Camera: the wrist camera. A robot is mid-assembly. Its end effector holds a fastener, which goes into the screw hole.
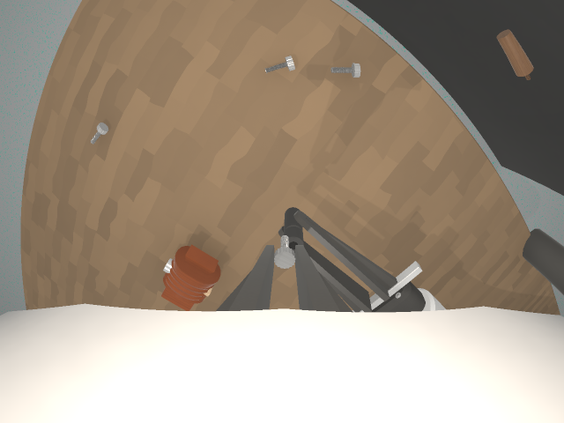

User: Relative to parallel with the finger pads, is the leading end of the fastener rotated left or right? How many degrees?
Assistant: 0.0°
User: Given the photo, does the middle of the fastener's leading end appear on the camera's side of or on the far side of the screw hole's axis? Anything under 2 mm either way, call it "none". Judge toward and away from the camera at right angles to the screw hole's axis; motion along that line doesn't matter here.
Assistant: camera's side
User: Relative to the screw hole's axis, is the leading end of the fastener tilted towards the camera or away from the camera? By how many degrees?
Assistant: 1.6° towards
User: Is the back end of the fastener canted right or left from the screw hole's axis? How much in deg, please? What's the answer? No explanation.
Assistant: 1.3° right
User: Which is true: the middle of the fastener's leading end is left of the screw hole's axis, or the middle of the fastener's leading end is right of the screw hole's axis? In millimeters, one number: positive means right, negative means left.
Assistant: -5
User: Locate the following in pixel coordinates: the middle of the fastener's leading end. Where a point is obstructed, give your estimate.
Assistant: [284, 238]
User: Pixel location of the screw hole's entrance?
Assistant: [293, 245]
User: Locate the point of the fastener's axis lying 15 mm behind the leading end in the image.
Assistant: [284, 252]
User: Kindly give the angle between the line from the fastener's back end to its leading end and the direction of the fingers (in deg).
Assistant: 21.8
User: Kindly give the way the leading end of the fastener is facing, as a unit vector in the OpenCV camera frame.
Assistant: [0.01, -0.45, 0.89]
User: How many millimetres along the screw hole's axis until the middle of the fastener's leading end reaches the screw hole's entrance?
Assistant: 2 mm
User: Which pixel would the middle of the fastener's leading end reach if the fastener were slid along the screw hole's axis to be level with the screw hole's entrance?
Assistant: [284, 237]
